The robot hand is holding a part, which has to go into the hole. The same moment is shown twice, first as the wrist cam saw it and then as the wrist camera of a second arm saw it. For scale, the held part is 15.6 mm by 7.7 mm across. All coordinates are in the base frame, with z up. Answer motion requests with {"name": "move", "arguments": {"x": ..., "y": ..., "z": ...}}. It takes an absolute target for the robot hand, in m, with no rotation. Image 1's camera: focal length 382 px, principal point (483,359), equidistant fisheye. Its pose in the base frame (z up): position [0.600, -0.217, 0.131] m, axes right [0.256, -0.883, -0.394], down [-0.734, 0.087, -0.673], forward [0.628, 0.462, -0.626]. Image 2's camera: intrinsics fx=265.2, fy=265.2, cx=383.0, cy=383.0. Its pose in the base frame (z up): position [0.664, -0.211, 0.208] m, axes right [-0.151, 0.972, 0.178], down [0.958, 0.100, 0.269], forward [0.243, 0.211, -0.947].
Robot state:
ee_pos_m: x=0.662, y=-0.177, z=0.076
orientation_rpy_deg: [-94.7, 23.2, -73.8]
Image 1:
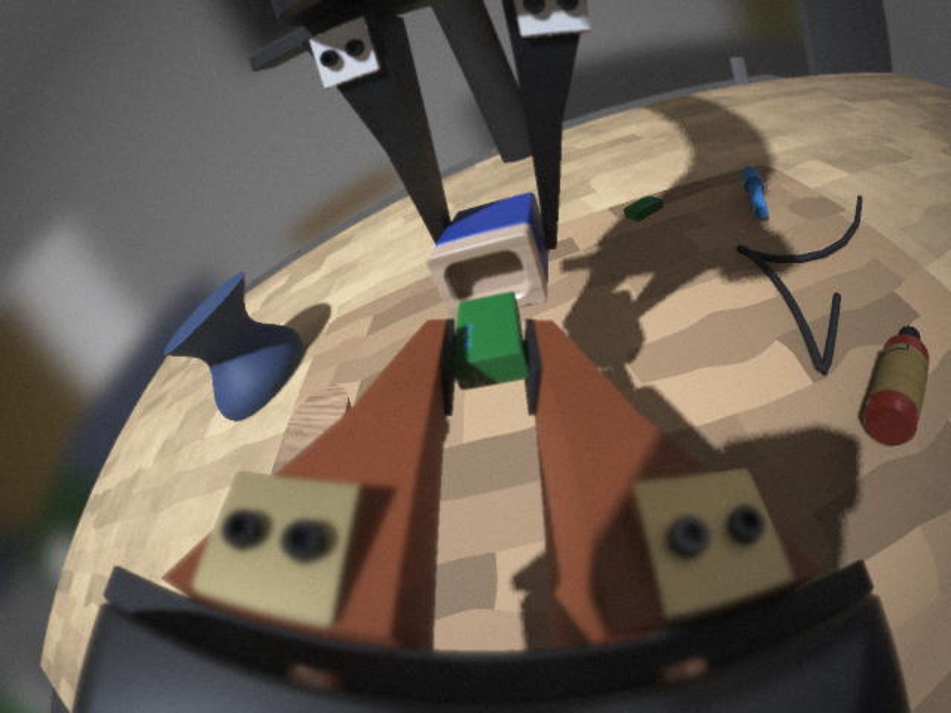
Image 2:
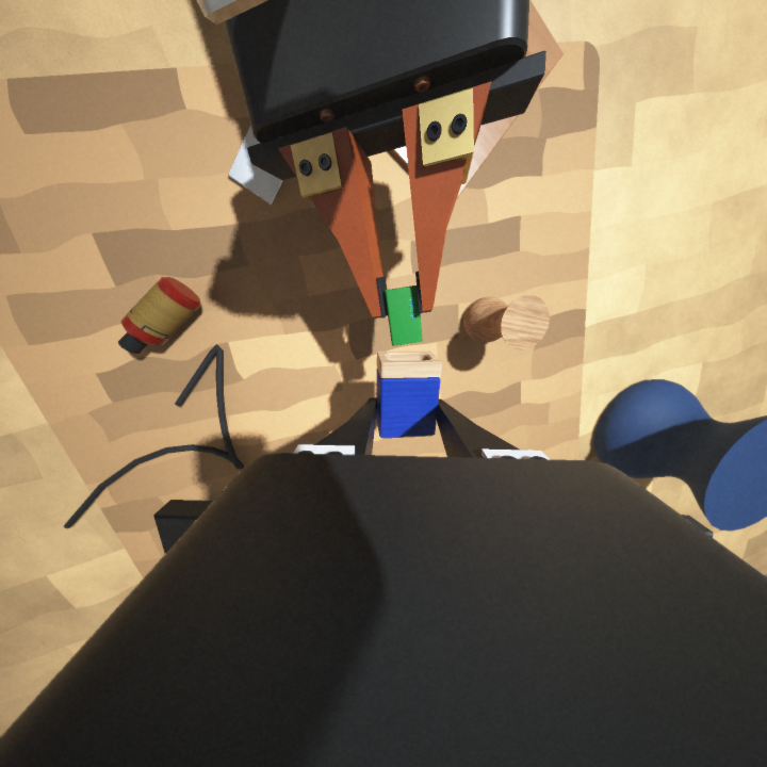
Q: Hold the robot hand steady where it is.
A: {"name": "move", "arguments": {"x": 0.662, "y": -0.177, "z": 0.076}}

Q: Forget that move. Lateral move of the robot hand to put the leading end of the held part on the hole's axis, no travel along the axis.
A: {"name": "move", "arguments": {"x": 0.663, "y": -0.177, "z": 0.081}}

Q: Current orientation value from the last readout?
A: [-94.7, 23.2, -73.8]
